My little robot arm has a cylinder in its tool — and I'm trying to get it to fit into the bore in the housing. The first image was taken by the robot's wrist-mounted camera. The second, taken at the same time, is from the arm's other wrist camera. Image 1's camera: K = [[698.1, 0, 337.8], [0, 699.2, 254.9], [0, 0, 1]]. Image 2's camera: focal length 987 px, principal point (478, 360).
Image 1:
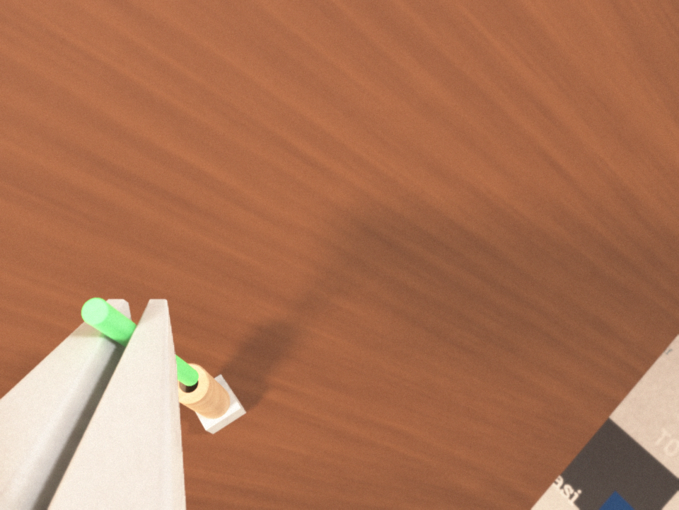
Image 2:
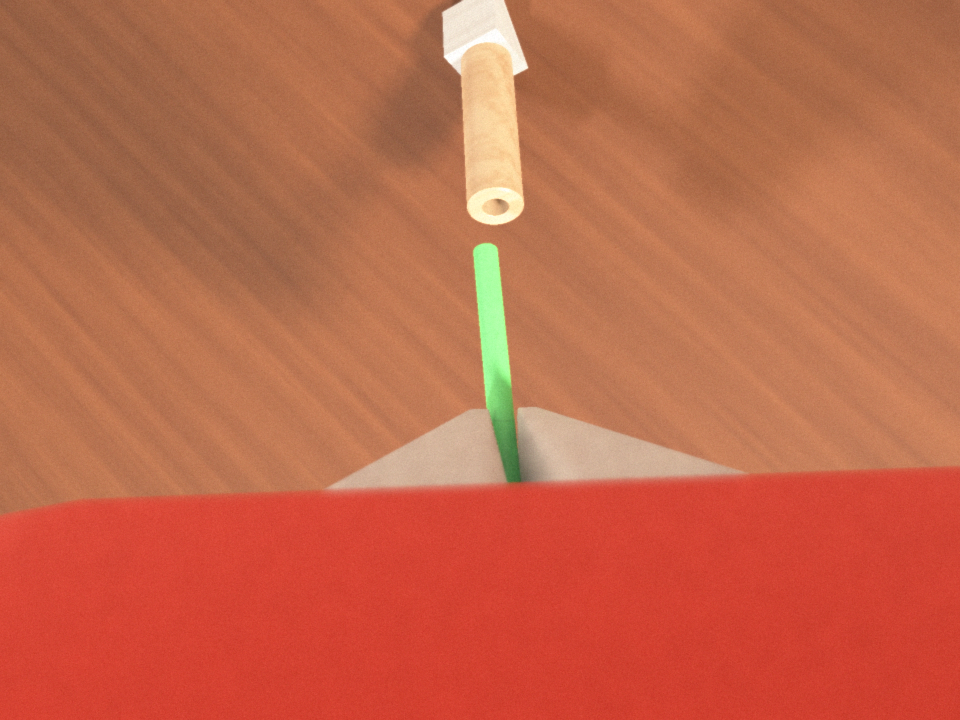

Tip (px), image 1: (190, 377)
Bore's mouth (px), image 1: (188, 383)
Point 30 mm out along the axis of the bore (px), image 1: (162, 363)
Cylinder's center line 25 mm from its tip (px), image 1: (164, 359)
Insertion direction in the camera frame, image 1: [0.00, 0.33, 0.95]
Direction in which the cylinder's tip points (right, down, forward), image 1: [0.03, 0.33, 0.94]
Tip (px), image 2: (485, 249)
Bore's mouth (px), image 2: (495, 207)
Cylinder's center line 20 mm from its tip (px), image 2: (493, 340)
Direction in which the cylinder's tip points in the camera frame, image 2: [-0.07, -0.86, 0.51]
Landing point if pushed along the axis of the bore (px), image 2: (483, 208)
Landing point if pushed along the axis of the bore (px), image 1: (197, 383)
